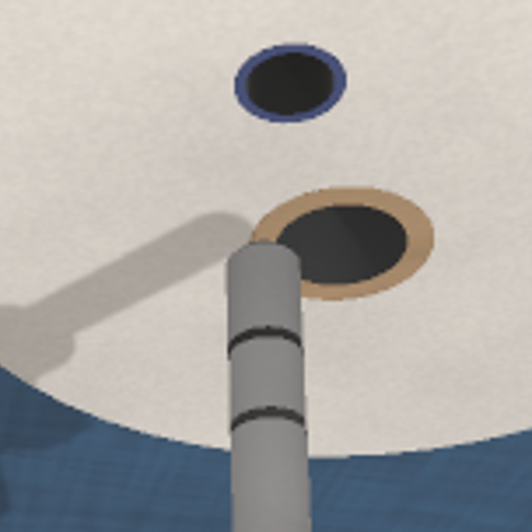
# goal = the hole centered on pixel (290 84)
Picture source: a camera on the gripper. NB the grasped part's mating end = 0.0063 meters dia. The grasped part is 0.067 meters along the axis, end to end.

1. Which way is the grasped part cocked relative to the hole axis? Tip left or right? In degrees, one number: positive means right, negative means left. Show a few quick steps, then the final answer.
Tip at [262, 256]
20 mm back along its center line: [269, 464]
If it were straight, that would be at [267, 463]
The difference has a component of 1.9 px right
At about 12.17 px/mm, that's 1.9 / 12.17 = 0.2 mm
Its tail end leans asin(0.2 / 20) = 1° that way, so its tip points left
=> -1
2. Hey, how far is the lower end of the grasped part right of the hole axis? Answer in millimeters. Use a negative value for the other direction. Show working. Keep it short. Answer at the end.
Tip at [262, 256], hole at [290, 84]
Gap along the axis ≈ 4.4 mm
Pushed straight in, it lands at [261, 213]
Its miss has a component of 32.5 px left
Scale that way ≈ 12.18 px/mm
Offset = 32.5 / 12.18 = 2.7 mm
=> -2.7
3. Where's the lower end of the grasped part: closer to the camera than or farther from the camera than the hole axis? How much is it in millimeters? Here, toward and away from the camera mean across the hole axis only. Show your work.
Tip at [262, 256], hole at [290, 84]
Gap along the axis ≈ 4.4 mm
Pushed straight in, it lands at [261, 213]
Its miss has a component of 126.5 px farther from the camera
Scale that way ≈ 8.07 px/mm
Offset = 126.5 / 8.07 = 15.7 mm
=> 15.7 mm farther
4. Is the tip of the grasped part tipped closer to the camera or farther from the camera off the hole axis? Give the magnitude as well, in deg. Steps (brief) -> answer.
If it were straight, the grasped part would be seen about 55° from end-on
It's seen about 55° from end-on
Its tail end leans 55 - 55 = 0°
=> 0°
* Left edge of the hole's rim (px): [245, 87]
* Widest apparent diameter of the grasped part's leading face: 51 px
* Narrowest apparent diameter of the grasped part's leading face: 31 px
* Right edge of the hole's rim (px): [334, 81]
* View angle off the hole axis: 49°
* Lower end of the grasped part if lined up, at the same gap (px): [291, 131]
